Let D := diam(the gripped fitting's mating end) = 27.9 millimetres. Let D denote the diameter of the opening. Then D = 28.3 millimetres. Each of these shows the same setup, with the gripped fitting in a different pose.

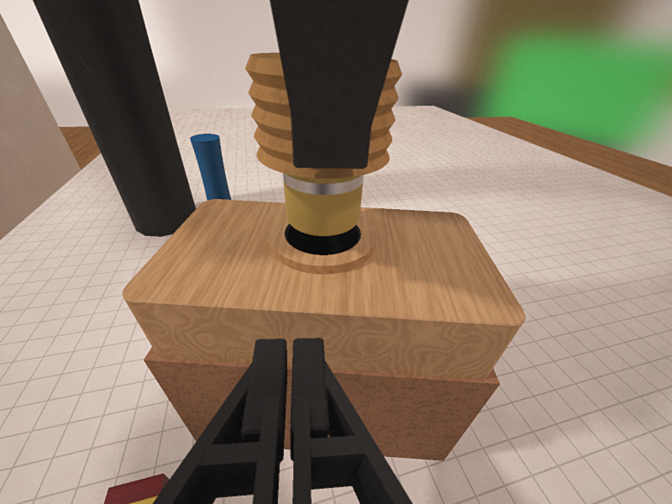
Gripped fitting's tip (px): (323, 216)
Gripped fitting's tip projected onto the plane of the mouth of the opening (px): (323, 231)

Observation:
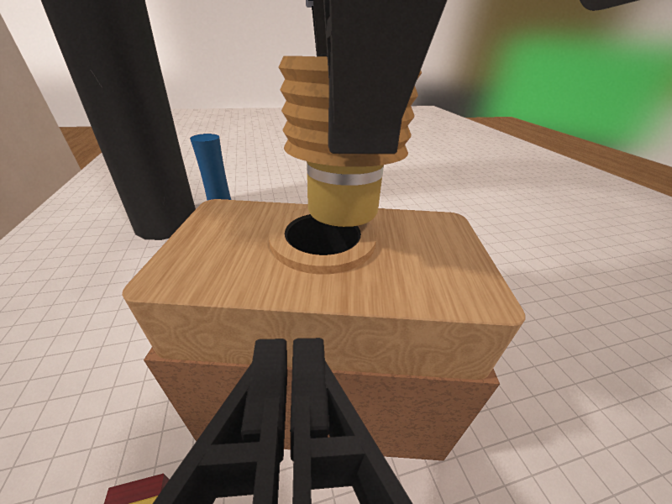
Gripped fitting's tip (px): (342, 210)
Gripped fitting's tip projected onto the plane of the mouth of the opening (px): (341, 224)
